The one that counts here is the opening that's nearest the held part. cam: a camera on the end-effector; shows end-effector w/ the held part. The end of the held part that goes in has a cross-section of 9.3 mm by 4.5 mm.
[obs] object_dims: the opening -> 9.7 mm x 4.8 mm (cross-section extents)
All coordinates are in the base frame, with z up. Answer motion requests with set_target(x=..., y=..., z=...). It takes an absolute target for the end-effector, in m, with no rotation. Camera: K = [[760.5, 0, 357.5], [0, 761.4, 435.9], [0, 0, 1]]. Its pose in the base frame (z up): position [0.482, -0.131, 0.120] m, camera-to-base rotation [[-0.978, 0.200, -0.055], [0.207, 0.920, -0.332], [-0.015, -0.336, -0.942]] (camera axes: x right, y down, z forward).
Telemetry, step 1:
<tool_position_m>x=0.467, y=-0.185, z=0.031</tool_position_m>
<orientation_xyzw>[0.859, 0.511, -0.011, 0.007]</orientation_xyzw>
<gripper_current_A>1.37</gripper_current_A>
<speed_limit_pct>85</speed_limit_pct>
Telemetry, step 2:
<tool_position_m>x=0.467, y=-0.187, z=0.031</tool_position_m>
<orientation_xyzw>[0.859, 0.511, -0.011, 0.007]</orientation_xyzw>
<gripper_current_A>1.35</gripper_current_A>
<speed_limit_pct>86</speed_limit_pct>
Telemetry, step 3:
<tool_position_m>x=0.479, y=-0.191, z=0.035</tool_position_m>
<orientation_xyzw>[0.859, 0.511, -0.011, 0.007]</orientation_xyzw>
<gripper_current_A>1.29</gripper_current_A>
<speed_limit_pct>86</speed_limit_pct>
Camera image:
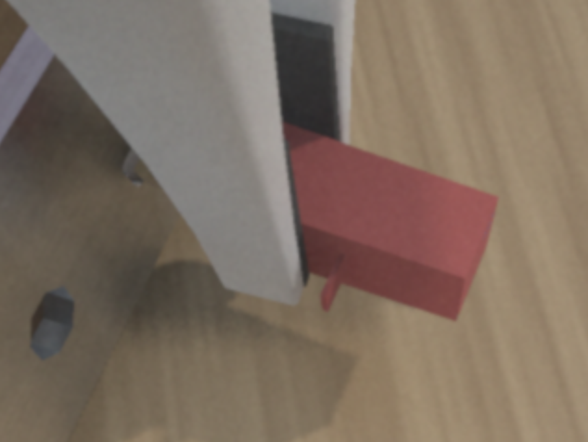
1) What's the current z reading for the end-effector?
0.035 m

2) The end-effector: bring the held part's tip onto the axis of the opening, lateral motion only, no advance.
set_target(x=0.479, y=-0.191, z=0.035)

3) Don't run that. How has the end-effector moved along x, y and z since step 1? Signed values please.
x=0.012, y=-0.006, z=0.004
